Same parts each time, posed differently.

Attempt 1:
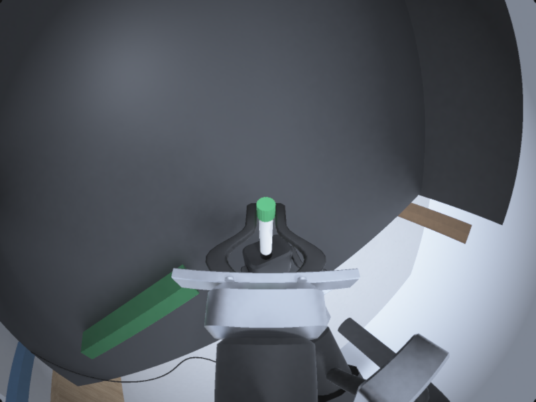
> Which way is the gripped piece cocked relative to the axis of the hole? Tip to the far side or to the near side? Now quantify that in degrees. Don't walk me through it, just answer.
Far side, 8 deg
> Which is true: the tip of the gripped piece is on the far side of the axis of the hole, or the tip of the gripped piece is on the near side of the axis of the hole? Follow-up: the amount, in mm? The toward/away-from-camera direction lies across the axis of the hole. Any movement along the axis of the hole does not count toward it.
Near side, 2.1 mm
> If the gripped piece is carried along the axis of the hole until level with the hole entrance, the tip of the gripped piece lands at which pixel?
(266, 256)

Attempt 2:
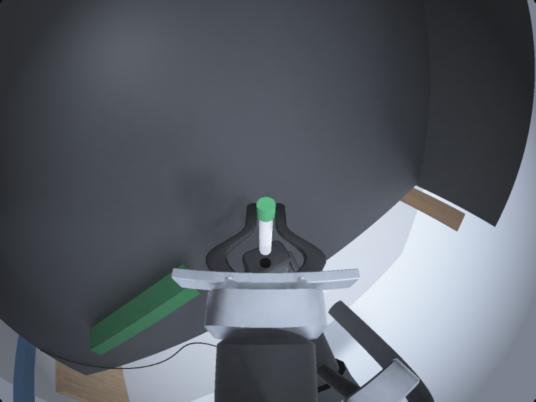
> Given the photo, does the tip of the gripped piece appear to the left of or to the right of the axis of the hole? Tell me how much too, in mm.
0.0 mm
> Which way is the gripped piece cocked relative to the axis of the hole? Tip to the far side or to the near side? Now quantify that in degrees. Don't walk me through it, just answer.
0 deg
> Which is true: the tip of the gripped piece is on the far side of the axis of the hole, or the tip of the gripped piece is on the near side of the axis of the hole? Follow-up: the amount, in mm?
Far side, 2.1 mm
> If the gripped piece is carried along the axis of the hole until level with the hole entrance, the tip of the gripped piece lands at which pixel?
(265, 260)
